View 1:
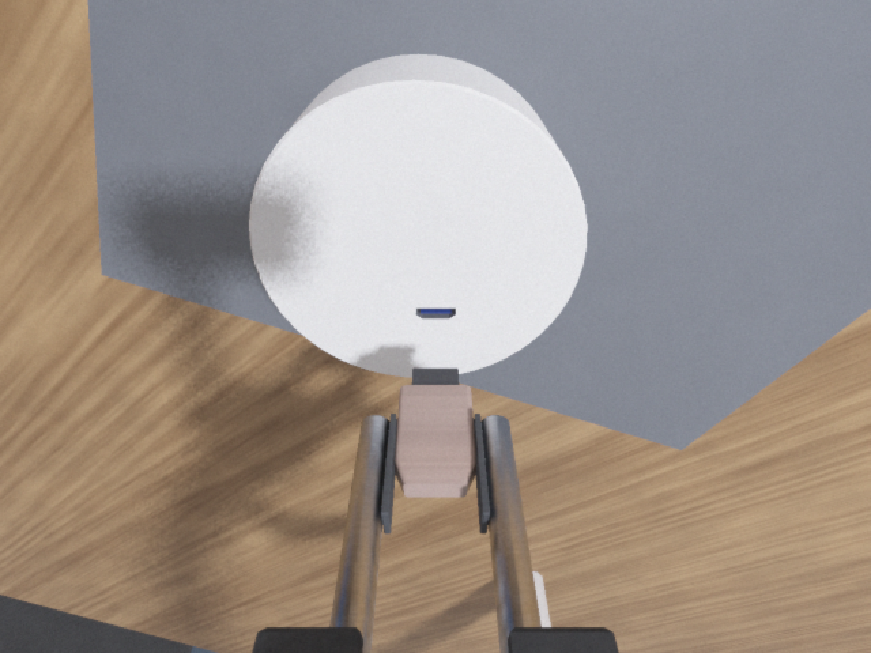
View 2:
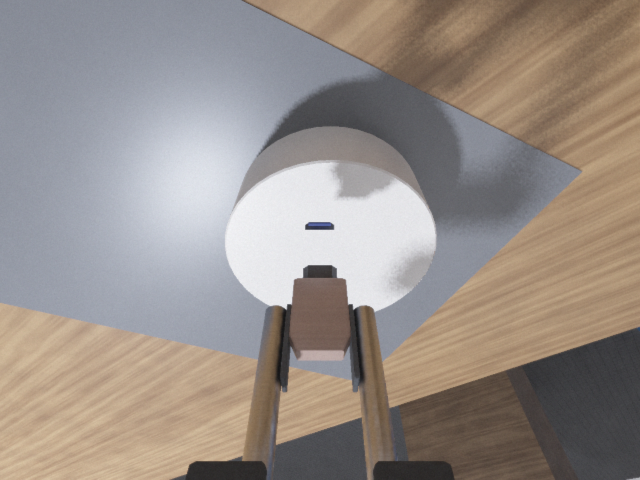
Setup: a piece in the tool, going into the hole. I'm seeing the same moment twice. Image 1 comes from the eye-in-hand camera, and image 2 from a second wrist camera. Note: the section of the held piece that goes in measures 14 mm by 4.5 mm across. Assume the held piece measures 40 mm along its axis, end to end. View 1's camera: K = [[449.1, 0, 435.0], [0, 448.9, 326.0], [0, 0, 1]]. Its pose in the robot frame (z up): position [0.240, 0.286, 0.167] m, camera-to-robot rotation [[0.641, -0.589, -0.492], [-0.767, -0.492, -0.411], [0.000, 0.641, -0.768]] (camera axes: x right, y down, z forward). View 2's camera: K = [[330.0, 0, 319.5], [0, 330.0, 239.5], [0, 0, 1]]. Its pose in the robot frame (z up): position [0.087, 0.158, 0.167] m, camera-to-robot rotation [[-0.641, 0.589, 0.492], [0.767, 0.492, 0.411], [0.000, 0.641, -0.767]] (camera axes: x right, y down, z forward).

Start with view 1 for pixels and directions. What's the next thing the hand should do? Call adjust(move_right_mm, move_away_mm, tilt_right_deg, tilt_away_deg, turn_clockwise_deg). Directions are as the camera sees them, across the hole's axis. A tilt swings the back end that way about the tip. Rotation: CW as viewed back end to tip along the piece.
adjust(0.1, 0.0, 0, 0, 0)
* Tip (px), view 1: (435, 372)
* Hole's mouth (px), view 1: (435, 313)
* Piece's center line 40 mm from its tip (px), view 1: (435, 490)
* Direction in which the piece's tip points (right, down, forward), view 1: [0.00, -0.64, 0.77]
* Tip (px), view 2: (320, 268)
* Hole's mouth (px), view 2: (319, 225)
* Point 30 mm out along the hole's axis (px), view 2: (319, 269)
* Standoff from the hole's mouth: 29.5 mm
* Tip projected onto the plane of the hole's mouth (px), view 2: (319, 225)
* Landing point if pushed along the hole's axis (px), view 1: (435, 313)
